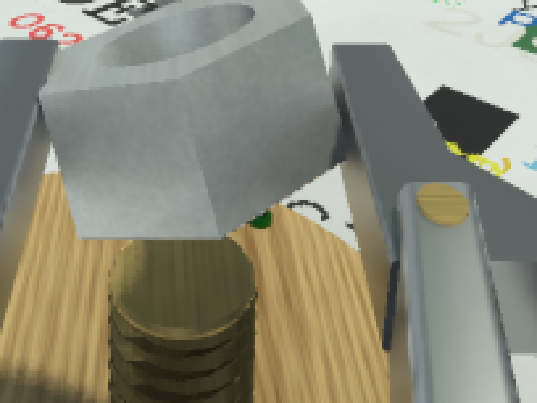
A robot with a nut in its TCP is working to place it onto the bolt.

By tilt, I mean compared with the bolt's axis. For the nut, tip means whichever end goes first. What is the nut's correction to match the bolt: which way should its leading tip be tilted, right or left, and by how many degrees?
Left, 17 degrees
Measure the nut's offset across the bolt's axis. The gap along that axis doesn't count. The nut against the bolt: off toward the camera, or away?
toward the camera
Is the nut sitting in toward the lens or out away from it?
in
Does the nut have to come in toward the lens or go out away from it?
out
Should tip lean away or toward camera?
away
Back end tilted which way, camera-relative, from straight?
Away from the camera.
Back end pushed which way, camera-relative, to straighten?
Toward the camera.
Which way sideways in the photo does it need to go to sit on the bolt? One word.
left
